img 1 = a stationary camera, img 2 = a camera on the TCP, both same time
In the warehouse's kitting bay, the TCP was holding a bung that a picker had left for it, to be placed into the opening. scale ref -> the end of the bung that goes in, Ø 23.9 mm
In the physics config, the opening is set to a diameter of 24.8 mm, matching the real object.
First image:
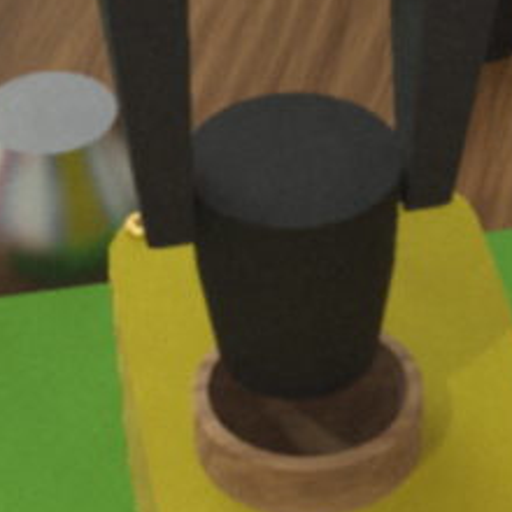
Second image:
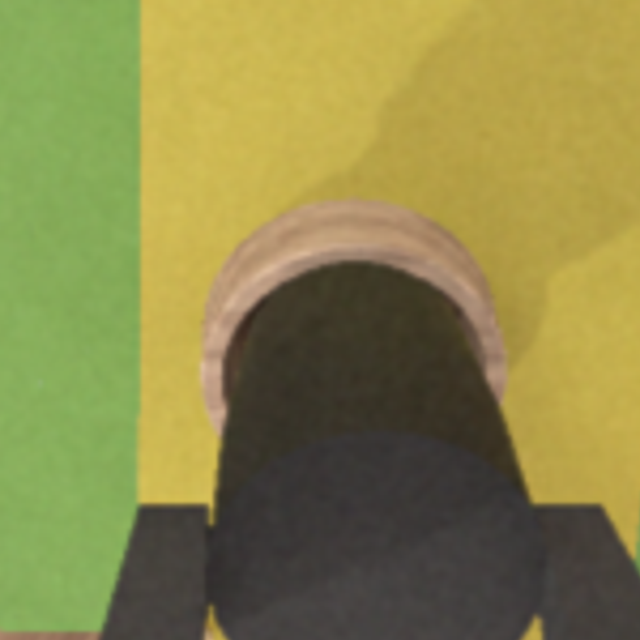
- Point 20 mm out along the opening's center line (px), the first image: (304, 261)
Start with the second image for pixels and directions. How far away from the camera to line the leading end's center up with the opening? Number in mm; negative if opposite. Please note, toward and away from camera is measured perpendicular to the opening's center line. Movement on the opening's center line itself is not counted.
4.5
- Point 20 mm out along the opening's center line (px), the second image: (367, 520)
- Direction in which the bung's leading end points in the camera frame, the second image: [0.00, -0.34, 0.94]
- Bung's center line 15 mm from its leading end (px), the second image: (364, 458)
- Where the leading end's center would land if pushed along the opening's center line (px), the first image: (298, 362)
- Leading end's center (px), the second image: (354, 355)
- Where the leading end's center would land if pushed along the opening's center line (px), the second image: (352, 338)
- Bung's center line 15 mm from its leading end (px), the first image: (295, 251)
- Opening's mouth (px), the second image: (354, 379)
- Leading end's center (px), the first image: (297, 345)
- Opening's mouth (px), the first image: (307, 386)
